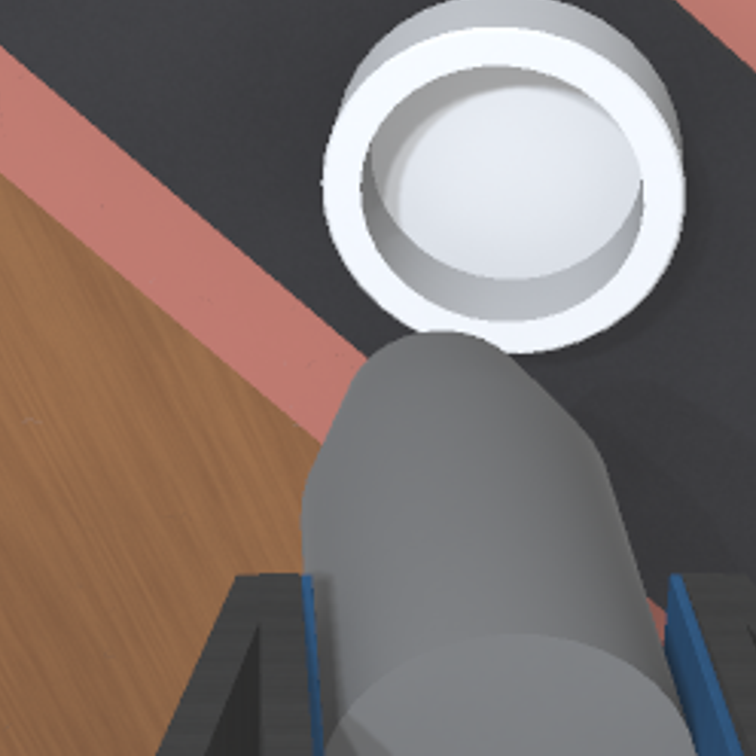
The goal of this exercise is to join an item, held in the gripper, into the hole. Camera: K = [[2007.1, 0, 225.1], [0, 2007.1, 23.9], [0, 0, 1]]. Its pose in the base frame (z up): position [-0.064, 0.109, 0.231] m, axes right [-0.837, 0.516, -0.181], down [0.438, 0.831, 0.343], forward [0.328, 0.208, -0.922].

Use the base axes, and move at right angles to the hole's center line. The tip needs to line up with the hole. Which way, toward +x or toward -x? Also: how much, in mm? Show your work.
Move to the right ≈ 3.0 mm, along [-0.80, 0.60, 0.00]
Move further from the camera ≈ -1.6 mm, along [0.60, 0.80, 0.00]
x: 3.0 × -0.8 + -1.6 × 0.6 = -3.4 mm
Final answer: -x, 3.4 mm
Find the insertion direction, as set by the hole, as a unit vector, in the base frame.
[0.00, 0.00, -1.00]
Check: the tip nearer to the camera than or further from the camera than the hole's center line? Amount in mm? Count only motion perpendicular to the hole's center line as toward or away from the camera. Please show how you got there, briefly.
Tip at (437, 414), hole at (500, 196)
Gap along the axis ≈ 45.0 mm
Pushed straight in, it lands at (471, 205)
Its miss has a component of 12.8 px further from the camera
Scale that way ≈ 8.07 px/mm
Offset = 12.8 / 8.07 = 1.6 mm
Final answer: further, 1.6 mm
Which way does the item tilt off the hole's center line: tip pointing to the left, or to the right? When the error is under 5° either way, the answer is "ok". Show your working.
Tip at (437, 414)
30 mm back along its center line: (476, 621)
If it were straight, that would be at (405, 615)
The difference has a component of 70.5 px to the right
At about 12.98 px/mm, that's 70.5 / 12.98 = 5.4 mm
Its rear end leans asin(5.4 / 30) = 10° that way, so its tip points to the left
Final answer: left
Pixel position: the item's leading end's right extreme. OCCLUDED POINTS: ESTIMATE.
(532, 421)
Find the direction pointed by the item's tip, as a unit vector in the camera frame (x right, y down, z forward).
[0.00, -0.35, 0.94]
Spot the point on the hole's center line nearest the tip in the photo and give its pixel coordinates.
(473, 405)
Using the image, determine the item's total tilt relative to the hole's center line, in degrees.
10°
